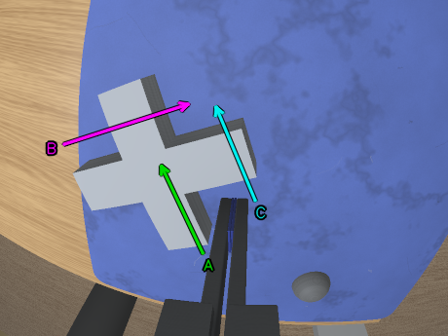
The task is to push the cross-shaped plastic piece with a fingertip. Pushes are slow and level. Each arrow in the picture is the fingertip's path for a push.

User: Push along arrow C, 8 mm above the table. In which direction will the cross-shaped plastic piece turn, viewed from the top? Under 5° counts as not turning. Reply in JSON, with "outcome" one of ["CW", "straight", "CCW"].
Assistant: {"outcome": "CCW"}

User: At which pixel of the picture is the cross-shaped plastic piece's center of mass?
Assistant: (158, 169)

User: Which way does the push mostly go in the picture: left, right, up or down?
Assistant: up
